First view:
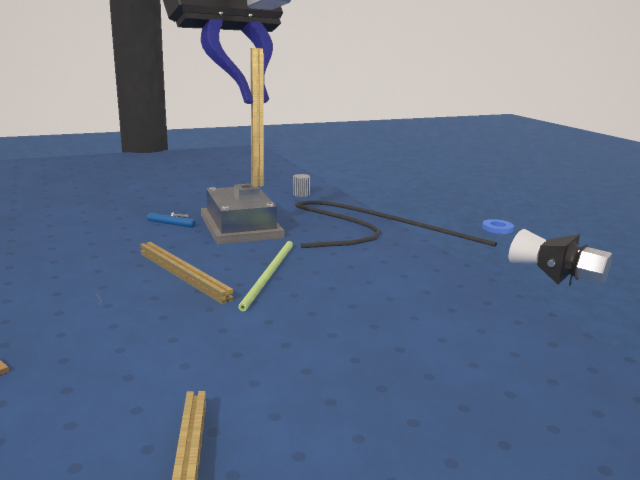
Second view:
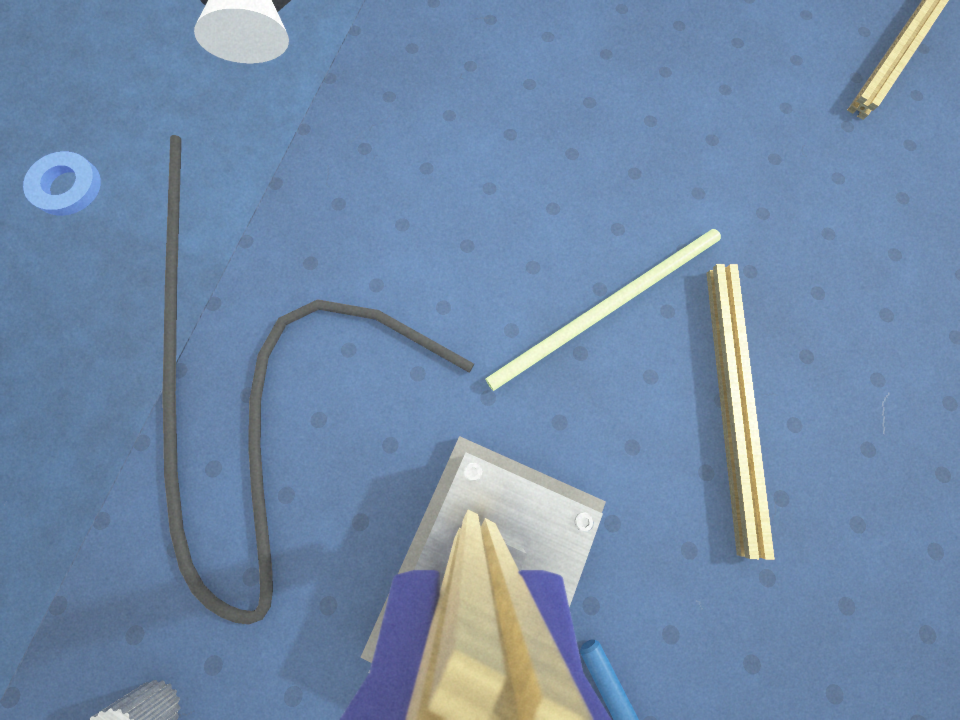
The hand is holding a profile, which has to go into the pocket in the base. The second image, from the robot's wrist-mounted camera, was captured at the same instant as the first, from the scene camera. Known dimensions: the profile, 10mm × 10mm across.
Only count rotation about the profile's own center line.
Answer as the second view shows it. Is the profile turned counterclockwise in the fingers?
No
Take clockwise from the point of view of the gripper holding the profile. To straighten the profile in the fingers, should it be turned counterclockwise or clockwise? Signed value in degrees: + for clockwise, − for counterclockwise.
-26
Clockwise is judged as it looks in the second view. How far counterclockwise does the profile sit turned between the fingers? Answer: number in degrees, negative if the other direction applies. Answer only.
-26
